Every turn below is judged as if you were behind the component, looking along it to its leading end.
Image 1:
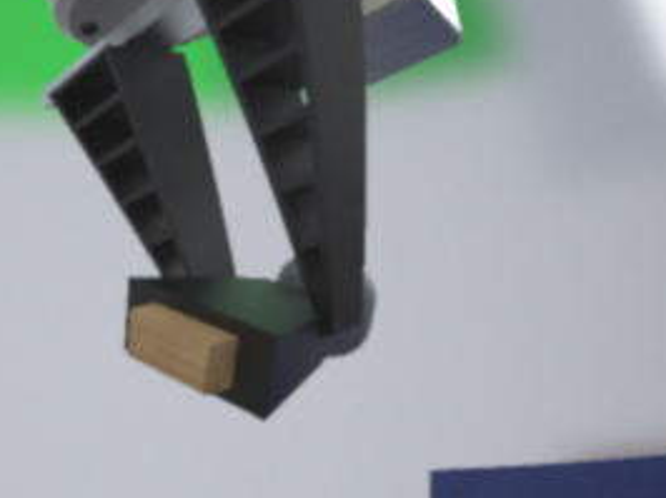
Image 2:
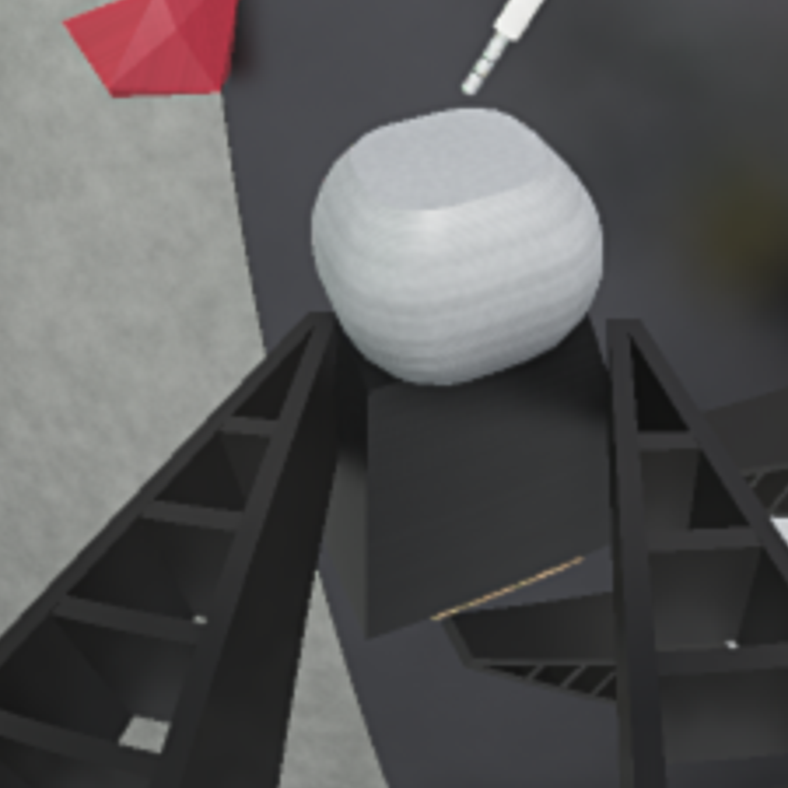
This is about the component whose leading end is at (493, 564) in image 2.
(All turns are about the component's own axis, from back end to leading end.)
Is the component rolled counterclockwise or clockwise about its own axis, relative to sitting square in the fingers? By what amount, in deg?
28° counterclockwise

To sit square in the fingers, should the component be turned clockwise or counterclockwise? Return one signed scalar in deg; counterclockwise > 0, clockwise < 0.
-28
